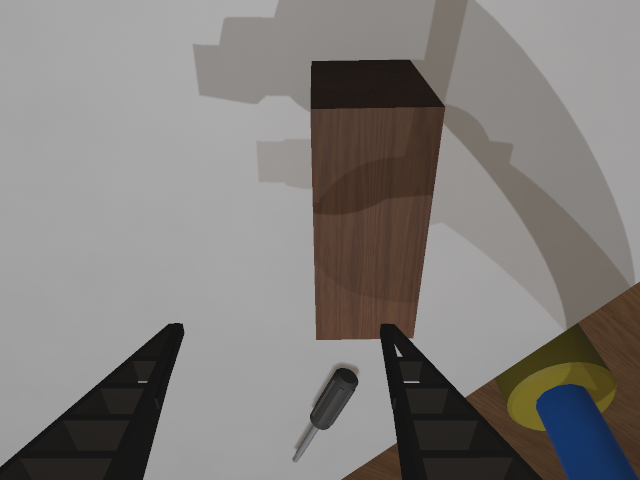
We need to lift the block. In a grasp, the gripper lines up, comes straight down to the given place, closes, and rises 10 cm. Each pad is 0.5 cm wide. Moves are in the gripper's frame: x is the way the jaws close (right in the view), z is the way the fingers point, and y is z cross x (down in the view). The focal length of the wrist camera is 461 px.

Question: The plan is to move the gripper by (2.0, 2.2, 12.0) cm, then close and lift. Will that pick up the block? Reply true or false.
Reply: false
